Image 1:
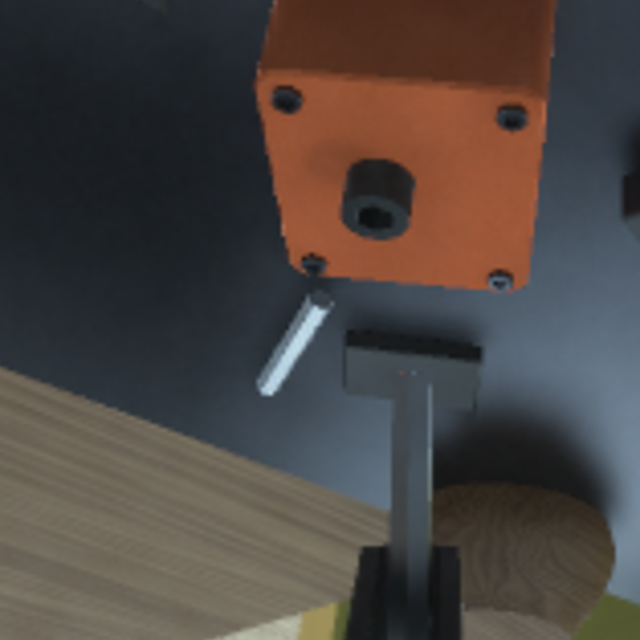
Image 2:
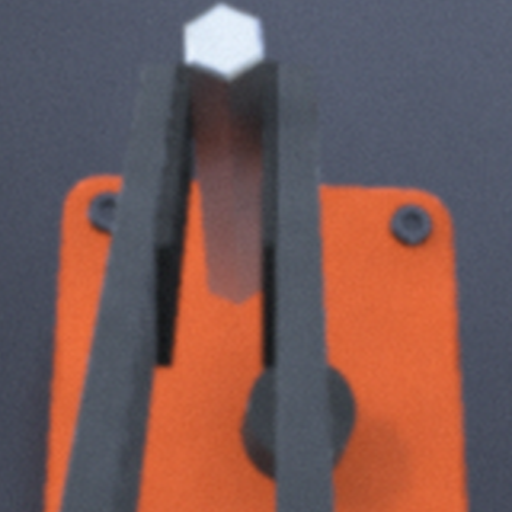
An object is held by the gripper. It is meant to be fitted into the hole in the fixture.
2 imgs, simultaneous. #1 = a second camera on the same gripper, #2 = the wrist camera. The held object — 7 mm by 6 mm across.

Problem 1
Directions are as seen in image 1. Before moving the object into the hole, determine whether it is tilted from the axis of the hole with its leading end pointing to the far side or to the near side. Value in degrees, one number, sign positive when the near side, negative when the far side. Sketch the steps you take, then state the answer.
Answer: If it were straight, the object would be seen about 60° from end-on
It's seen about 57° from end-on
Its rear end leans 60 - 57 = 3° to the near side, so its leading end points to the far side
Answer: -3

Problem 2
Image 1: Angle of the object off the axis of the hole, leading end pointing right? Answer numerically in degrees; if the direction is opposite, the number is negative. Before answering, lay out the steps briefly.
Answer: Leading end at [412, 380]
30 mm back along its center line: [410, 543]
If it were straight, that would be at [390, 546]
The difference has a component of 19.1 px right
At about 6.43 px/mm, that's 19.1 / 6.43 = 3.0 mm
Its rear end leans asin(3.0 / 30) = 6° that way, so its leading end points left
Answer: -6

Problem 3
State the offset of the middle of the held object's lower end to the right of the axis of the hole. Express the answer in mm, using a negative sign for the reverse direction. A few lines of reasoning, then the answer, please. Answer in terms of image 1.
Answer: Leading end at [412, 380], hole at [374, 218]
Gap along the axis ≈ 30.5 mm
Pushed straight in, it lands at [432, 233]
Its miss has a component of 59.3 px right
Scale that way ≈ 5.62 px/mm
Offset = 59.3 / 5.62 = 10.6 mm
Answer: 10.6

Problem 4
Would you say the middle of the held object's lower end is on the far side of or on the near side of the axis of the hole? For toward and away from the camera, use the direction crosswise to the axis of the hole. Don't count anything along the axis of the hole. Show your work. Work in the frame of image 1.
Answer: Image 1: leading end at [412, 380], hole at [374, 218]
Image 2: leading end at [236, 274], hole at [302, 408]
Let g be the gap along the axis, d the offset away from image 1's camera, and s the offset to the right in image 1
s ≈ 10.6 mm
In image 1 it looks 25.2 mm out along the axis: 0.8 g + 0.6 d - 0.02 s = 25.2
In image 2 it looks 10.3 mm out along the axis: 0.35 g + 0.92 d - 0.18 s = 10.3
Solving: g = 30.5 mm, d = 1.7 mm
Answer: far side
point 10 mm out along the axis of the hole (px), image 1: [367, 264]
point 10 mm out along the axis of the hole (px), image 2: [312, 376]
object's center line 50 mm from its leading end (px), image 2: [224, 58]
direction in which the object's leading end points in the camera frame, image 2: [0.00, 0.51, 0.86]
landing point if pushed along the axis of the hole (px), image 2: [212, 380]

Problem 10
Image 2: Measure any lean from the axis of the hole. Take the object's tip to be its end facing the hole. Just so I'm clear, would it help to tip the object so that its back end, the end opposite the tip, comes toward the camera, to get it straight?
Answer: No

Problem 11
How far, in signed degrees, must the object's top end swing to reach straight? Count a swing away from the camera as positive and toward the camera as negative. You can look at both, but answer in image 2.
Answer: +4°

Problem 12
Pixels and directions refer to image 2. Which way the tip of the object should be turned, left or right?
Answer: It should be turned to the left.

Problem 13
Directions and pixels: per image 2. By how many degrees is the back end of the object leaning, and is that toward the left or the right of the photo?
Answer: 5°, toward the left.
